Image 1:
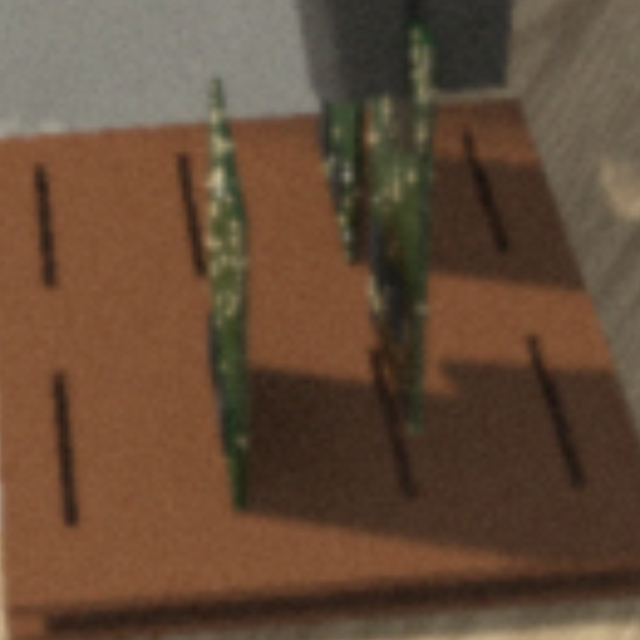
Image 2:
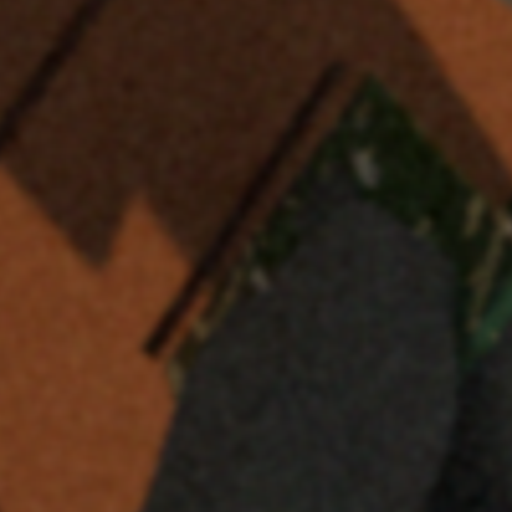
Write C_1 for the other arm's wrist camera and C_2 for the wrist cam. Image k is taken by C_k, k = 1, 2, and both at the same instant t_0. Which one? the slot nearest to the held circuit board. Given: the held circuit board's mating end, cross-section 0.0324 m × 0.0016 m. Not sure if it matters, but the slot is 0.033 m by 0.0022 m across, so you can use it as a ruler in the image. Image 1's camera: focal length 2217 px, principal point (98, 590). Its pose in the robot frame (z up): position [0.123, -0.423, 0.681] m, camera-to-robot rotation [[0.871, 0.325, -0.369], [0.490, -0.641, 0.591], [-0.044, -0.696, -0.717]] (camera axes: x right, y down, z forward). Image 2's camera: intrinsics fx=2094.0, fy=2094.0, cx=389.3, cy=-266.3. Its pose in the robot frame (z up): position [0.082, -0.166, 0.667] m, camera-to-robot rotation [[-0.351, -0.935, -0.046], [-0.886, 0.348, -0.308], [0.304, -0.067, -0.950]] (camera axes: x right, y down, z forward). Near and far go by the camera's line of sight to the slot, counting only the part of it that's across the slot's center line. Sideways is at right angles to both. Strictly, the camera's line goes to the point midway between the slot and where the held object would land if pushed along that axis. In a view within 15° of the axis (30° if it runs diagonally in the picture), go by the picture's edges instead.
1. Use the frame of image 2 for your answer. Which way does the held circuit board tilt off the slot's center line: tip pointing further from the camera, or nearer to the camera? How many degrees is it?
further, 0.6 degrees
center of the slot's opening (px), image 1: (392, 420)
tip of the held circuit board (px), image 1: (394, 373)
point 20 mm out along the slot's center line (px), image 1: (399, 310)
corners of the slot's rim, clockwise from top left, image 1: (366, 347), (381, 346), (419, 499), (403, 500)
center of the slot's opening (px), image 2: (247, 206)
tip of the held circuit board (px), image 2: (273, 220)
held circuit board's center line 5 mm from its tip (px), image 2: (281, 236)
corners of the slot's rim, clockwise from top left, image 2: (333, 55), (351, 68), (157, 362), (138, 350)
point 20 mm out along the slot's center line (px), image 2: (302, 240)
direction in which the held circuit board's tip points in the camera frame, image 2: [-0.20, -0.07, 0.98]
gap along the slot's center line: 9.0 mm
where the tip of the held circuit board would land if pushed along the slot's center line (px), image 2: (249, 206)
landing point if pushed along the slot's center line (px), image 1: (390, 421)
